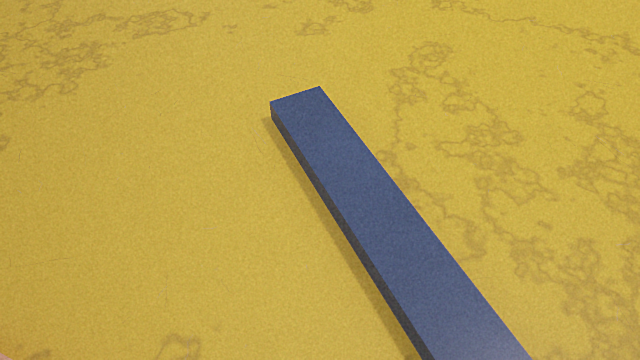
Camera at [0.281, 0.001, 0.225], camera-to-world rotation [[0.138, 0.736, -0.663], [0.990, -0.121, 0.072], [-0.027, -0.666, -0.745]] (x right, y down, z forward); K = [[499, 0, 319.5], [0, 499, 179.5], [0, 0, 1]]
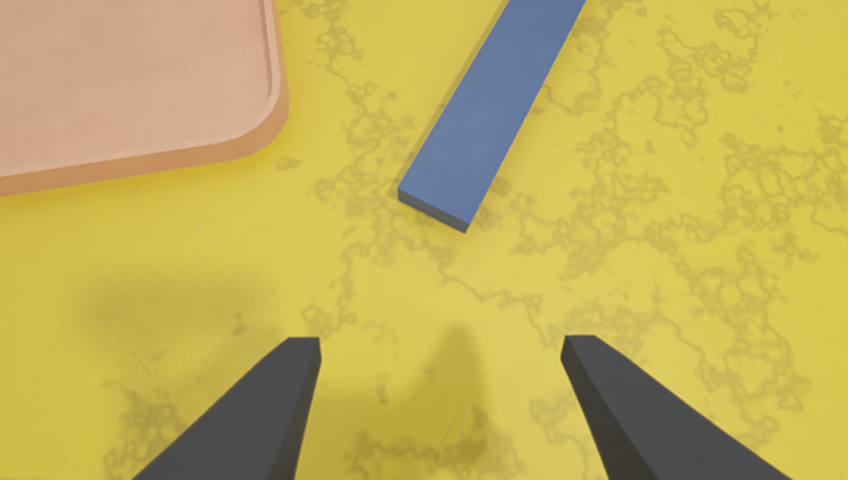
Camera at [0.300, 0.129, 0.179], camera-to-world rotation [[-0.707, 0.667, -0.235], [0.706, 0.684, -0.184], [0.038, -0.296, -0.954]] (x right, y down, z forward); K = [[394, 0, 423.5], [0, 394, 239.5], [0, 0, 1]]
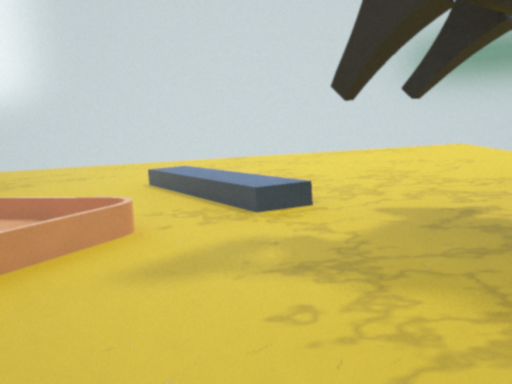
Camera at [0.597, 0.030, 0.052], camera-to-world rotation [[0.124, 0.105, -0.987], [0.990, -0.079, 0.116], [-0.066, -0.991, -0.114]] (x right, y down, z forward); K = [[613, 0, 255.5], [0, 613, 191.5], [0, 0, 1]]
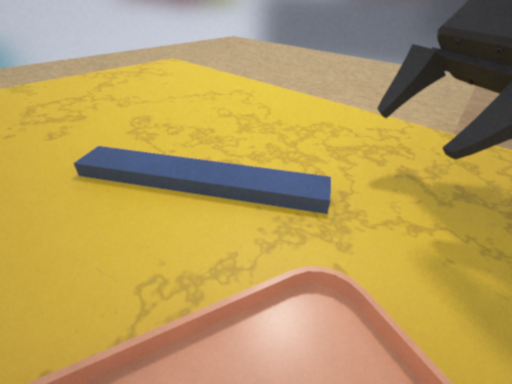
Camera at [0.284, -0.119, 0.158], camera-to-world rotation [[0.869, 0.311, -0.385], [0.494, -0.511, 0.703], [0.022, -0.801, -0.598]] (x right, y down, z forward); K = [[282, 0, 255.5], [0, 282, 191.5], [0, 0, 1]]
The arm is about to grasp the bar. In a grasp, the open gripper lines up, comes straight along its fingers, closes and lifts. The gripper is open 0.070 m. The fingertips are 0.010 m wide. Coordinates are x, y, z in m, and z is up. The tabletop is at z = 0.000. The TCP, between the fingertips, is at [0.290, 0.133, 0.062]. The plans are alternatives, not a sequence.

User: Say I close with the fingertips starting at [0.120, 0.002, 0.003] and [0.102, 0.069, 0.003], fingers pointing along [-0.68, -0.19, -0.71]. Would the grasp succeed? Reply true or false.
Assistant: true

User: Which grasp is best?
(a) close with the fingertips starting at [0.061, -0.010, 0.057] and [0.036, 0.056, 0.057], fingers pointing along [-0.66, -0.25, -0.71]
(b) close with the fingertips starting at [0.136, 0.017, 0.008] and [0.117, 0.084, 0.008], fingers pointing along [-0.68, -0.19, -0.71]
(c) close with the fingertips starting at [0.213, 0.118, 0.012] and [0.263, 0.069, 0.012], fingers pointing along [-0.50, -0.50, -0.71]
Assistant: (b)

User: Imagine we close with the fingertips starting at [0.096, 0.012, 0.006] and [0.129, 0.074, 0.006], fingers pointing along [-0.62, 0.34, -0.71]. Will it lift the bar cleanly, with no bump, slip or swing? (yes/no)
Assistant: no
